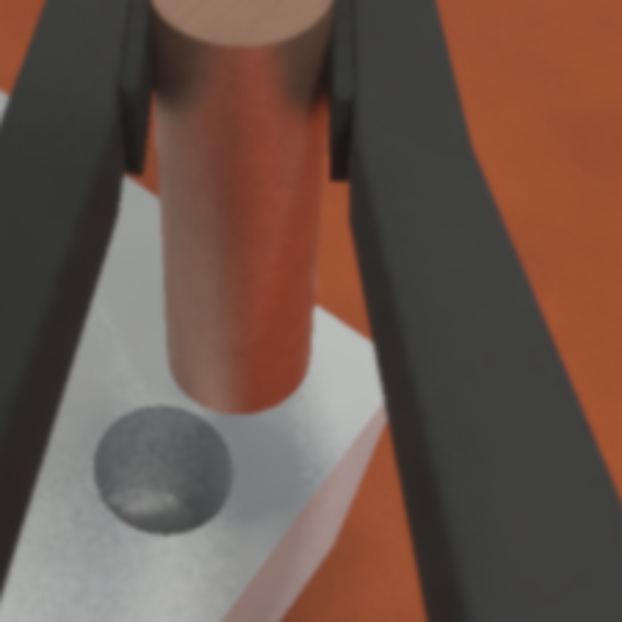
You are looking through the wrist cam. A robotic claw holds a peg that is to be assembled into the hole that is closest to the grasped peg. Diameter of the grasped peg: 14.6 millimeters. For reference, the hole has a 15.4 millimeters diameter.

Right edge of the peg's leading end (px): [310, 364]
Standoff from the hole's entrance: 21.7 mm
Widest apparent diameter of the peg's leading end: 144 px
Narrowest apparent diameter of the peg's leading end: 123 px
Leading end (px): [239, 350]
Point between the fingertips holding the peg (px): [243, 13]
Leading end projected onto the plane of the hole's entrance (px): [207, 462]
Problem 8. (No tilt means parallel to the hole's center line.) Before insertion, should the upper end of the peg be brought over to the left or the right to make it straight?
right
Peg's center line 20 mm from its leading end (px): [240, 223]
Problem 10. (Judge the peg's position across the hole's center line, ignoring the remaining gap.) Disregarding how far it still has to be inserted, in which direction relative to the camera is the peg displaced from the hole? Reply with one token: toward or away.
away
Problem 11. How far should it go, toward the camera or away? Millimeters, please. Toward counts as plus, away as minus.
+2.0 mm
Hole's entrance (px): [163, 468]
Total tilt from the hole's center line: 9.2°
